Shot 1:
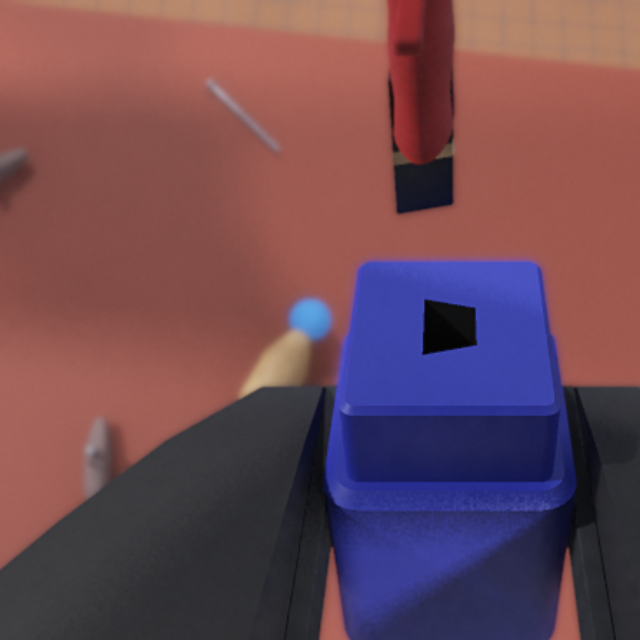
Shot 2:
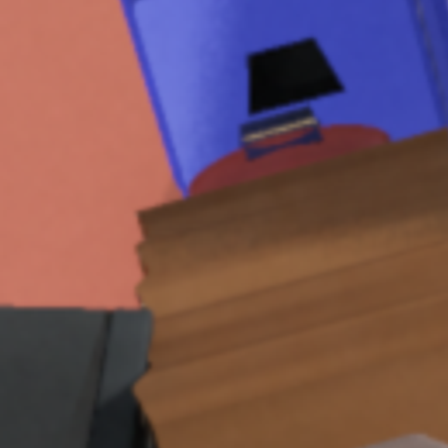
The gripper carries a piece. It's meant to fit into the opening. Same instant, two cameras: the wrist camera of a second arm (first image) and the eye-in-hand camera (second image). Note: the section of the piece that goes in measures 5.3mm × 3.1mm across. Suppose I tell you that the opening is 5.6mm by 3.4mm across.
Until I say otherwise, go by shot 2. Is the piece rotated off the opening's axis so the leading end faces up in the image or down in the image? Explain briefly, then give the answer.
Leading end at x=282, y=143
30 mm back along its center line: x=336, y=325
If it were straight, that would be at x=224, y=350
The difference has a component of 23.6 px up in the image
At about 26.54 px/mm, that's 23.6 / 26.54 = 0.9 mm
Its rear end leans asin(0.9 / 30) = 2° that way, so its leading end points down in the image
=> down
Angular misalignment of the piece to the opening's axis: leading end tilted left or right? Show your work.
Leading end at x=282, y=143
30 mm back along its center line: x=336, y=325
If it were straight, that would be at x=224, y=350
The difference has a component of 111.6 px right
At about 28.03 px/mm, that's 111.6 / 28.03 = 4.0 mm
Its rear end leans asin(4.0 / 30) = 8° that way, so its leading end points left
=> left
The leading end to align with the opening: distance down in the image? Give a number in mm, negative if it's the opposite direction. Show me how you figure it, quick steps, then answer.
Leading end at x=282, y=143, opening at x=288, y=74
Gap along the axis ≈ 10.1 mm
Pushed straight in, it lands at x=295, y=97
Its miss has a component of 22.7 px down in the image
Scale that way ≈ 18.03 px/mm
Offset = 22.7 / 18.03 = 1.3 mm
=> -1.3
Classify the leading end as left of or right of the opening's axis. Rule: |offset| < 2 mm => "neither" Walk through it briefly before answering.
Leading end at x=282, y=143, opening at x=288, y=74
Gap along the axis ≈ 10.1 mm
Pushed straight in, it lands at x=295, y=97
Its miss has a component of 6.3 px right
Scale that way ≈ 18.42 px/mm
Offset = 6.3 / 18.42 = 0.3 mm
=> neither
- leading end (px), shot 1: x=426, y=186
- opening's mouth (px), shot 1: x=449, y=326
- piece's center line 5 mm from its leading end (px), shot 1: x=424, y=109
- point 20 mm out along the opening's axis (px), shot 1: x=449, y=8
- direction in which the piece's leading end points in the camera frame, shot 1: [0.01, 0.67, 0.74]
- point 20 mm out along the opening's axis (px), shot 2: x=259, y=170
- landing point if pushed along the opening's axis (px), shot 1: x=429, y=325
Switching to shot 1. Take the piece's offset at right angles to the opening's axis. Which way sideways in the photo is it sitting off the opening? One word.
left
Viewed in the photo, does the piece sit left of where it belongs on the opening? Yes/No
Yes
